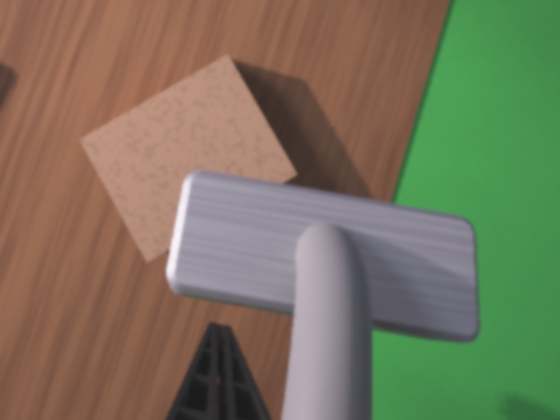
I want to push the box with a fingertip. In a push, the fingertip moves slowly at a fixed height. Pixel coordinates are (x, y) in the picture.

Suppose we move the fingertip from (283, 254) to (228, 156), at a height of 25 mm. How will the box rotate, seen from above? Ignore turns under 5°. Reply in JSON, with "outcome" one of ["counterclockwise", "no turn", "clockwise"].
{"outcome": "counterclockwise"}
